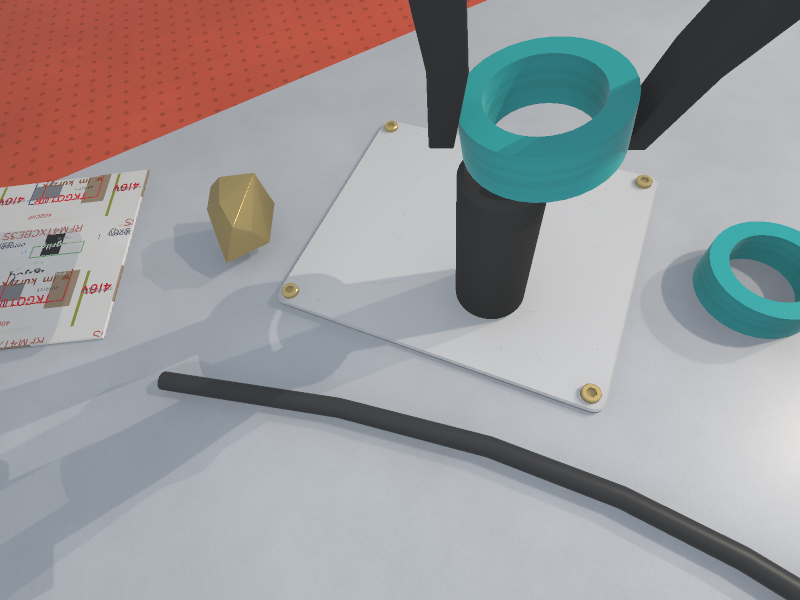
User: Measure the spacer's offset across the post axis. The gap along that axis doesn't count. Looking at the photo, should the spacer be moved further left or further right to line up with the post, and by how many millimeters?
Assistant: Further left, 8.4 mm

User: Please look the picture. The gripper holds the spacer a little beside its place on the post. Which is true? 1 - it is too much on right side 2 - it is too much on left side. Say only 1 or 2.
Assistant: 1

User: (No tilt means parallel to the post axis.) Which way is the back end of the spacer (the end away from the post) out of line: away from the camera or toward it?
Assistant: Toward it

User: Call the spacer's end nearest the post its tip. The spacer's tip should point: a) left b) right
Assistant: a

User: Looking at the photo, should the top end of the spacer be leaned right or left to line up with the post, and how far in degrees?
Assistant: Right, 7°

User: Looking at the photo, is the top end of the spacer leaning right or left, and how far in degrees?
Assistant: Left, 7°

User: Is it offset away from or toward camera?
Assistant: Away
